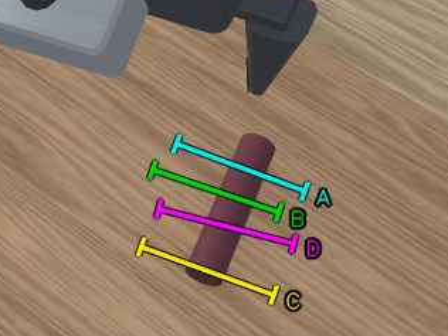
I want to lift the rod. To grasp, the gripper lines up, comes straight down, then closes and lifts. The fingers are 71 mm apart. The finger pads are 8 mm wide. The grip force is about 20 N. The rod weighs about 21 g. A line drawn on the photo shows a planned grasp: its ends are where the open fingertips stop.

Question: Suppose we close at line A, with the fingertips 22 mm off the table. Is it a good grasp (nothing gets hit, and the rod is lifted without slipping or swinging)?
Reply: No.
